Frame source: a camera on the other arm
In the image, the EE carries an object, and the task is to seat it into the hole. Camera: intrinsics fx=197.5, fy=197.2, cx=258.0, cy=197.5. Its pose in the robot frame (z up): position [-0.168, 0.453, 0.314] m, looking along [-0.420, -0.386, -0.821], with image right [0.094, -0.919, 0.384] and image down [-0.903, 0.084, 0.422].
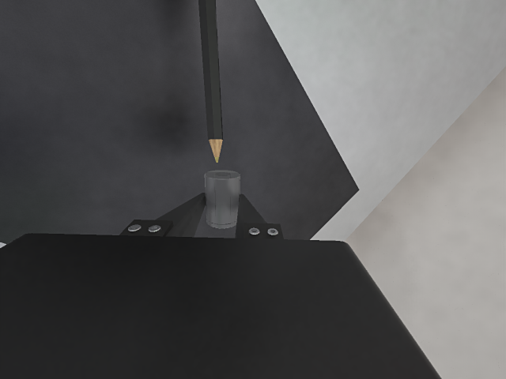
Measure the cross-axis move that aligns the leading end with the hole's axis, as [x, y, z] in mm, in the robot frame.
[-0.1, -4.0, -1.3]
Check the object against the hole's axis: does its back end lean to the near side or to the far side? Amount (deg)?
10 degrees to the far side
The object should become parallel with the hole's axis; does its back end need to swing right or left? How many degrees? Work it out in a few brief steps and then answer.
Leading end at [217, 162]
50 mm back along its center line: [212, 79]
If it were straight, that would be at [215, 75]
The difference has a component of 4.0 px left
At about 1.74 px/mm, that's 4.0 / 1.74 = 2.3 mm
Its back end leans asin(2.3 / 50) = 3° that way, so its leading end points right
Final answer: 3 degrees right
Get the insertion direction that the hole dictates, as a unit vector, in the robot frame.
[-1.00, -0.01, 0.07]
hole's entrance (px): [222, 174]
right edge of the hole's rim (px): [230, 174]
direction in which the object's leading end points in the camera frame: [0.02, 0.98, 0.21]
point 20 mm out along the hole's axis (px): [222, 144]
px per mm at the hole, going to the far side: 0.4
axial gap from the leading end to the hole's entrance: 8.5 mm
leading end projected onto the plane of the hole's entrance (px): [217, 174]
